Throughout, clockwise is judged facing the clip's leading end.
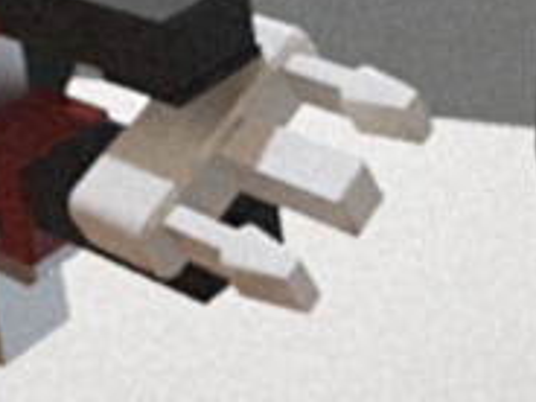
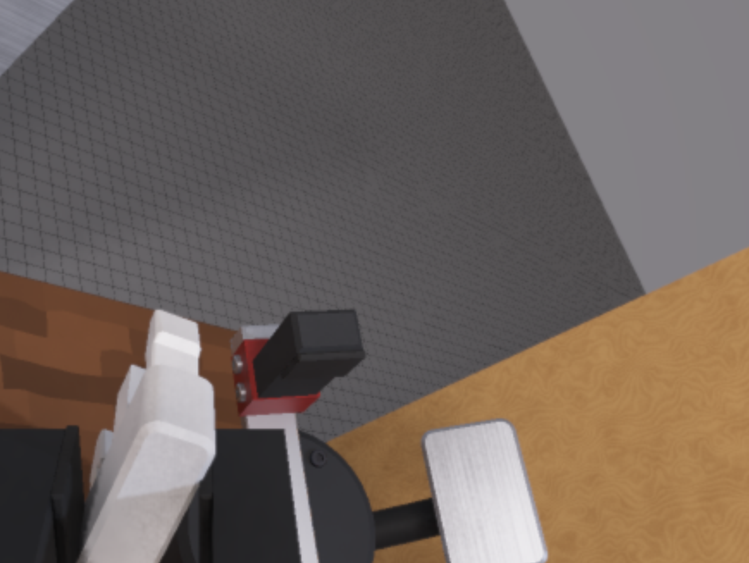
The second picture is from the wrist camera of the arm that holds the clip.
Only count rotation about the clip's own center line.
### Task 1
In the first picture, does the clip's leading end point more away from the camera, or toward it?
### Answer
toward
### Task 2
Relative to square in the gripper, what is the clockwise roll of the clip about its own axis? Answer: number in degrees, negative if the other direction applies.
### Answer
-22.7
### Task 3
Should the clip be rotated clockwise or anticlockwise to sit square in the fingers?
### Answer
clockwise
